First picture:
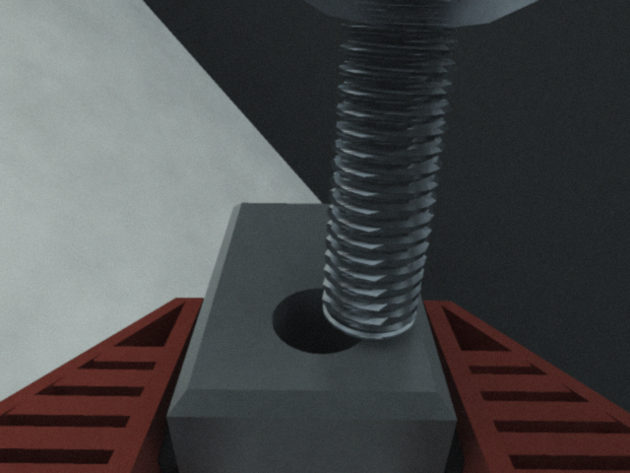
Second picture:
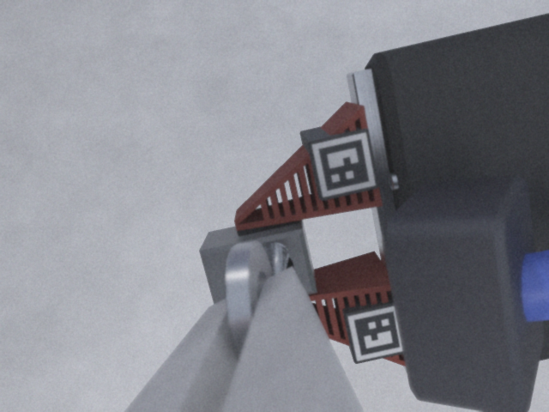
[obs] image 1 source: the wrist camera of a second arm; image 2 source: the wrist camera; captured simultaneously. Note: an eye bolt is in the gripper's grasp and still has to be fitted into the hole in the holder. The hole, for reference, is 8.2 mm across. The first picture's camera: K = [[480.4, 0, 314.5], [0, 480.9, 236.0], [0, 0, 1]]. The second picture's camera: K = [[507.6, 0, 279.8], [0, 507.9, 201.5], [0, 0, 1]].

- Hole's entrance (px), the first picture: [321, 318]
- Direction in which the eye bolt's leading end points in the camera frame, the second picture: [0.11, -0.23, 0.97]
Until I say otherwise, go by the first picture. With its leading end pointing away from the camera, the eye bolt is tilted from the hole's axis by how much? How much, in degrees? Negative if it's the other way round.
-5
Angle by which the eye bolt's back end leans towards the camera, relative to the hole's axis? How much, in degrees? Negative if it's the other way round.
-5
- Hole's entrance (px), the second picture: [279, 266]
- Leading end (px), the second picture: [275, 254]
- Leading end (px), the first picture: [368, 312]
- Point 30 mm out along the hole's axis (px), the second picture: [277, 313]
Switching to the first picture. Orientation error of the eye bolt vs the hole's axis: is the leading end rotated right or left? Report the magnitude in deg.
Left, 1°
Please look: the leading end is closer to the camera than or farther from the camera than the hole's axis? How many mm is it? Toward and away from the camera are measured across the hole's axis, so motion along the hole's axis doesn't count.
Farther, 1 mm
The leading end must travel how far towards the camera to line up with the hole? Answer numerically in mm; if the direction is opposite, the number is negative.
+1
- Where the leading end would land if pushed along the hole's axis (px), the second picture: [275, 254]
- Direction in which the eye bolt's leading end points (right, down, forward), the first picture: [-0.04, 0.90, 0.44]
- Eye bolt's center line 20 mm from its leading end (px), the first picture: [397, 59]
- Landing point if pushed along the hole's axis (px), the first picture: [367, 317]
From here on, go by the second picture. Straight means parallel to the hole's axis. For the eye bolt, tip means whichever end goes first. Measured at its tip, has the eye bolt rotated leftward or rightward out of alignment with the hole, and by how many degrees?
Rightward, 5°
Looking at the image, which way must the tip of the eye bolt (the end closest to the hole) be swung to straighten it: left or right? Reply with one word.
left
